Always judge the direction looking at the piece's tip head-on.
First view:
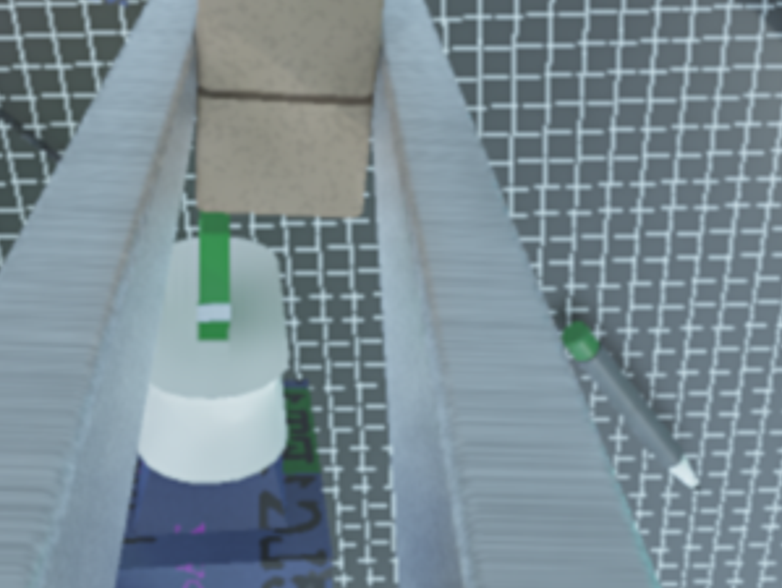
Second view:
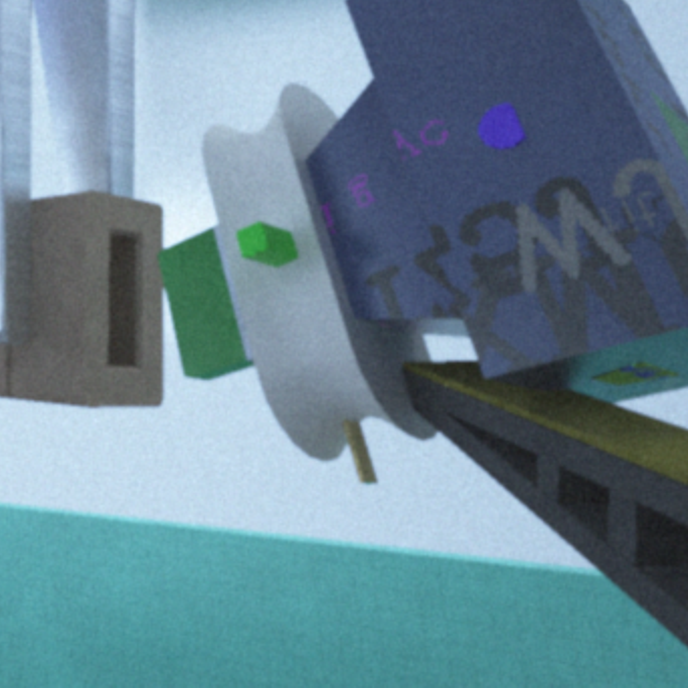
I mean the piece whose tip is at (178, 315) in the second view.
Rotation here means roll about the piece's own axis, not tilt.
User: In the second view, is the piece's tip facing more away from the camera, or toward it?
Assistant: away
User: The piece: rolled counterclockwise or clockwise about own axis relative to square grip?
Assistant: counterclockwise
